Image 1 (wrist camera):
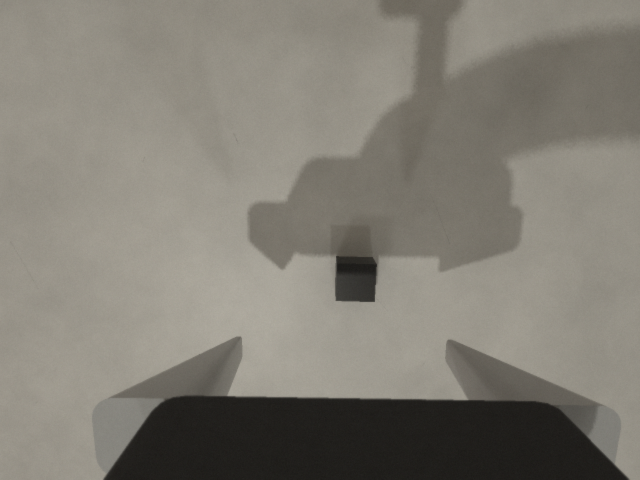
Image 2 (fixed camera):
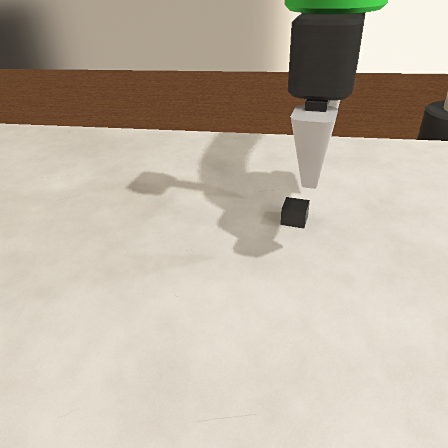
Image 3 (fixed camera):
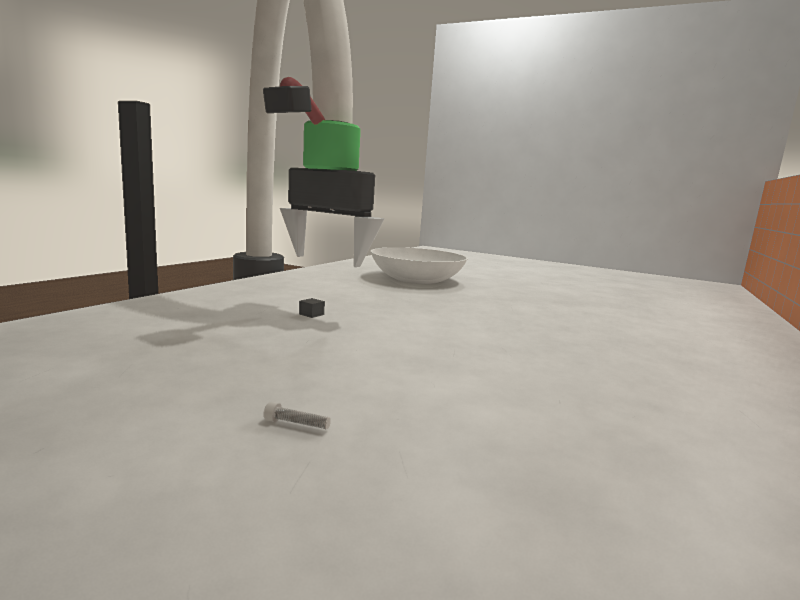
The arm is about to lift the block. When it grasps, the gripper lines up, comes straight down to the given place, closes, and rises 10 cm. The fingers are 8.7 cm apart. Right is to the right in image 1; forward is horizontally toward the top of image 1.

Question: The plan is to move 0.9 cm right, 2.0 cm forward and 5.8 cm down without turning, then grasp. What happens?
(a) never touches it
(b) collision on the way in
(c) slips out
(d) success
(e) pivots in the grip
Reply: d
